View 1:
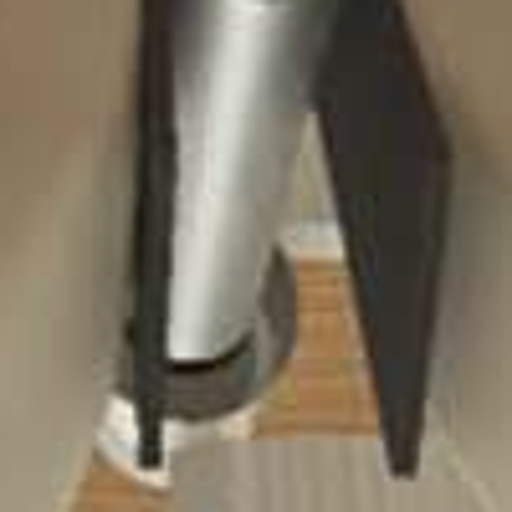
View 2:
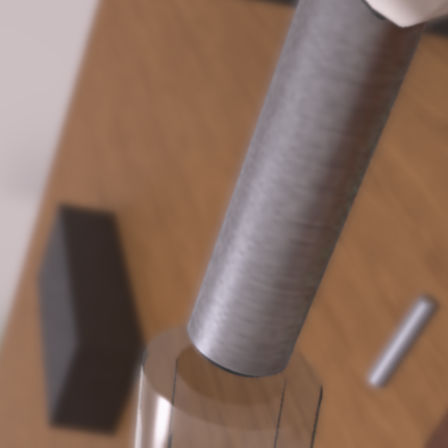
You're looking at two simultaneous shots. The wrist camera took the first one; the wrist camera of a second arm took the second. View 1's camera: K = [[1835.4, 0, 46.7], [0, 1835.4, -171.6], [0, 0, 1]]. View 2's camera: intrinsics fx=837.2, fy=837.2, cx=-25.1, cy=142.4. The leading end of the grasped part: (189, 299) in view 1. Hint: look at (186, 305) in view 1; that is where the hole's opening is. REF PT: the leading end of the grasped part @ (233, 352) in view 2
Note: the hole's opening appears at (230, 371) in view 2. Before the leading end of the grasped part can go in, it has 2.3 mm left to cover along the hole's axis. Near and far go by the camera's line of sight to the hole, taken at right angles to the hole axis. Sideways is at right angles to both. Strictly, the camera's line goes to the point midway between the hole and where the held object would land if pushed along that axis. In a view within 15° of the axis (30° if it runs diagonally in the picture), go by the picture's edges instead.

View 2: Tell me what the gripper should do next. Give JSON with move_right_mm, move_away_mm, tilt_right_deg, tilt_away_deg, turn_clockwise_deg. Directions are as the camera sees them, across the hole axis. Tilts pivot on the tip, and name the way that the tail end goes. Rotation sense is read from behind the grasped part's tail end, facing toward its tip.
{"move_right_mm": -0.1, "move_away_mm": 0.2, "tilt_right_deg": -11, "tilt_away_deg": -1, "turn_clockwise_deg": 0}
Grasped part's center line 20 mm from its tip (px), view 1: (210, 188)
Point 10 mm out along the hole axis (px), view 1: (190, 280)
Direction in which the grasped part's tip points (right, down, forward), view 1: [0.00, 0.56, 0.83]
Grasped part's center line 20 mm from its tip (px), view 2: (304, 162)
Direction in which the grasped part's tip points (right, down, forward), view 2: [-0.18, 0.90, 0.40]
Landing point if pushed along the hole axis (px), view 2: (230, 372)
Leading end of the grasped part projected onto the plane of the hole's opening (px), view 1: (188, 305)
